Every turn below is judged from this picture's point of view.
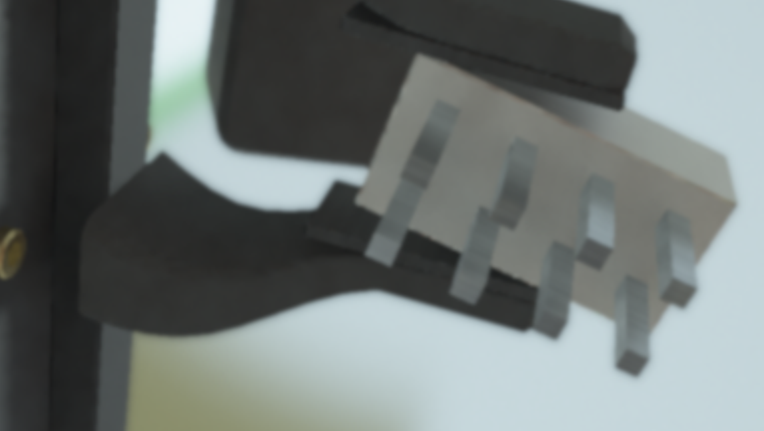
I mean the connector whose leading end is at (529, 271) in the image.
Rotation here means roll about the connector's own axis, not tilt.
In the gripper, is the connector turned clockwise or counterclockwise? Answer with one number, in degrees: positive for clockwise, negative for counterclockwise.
+10
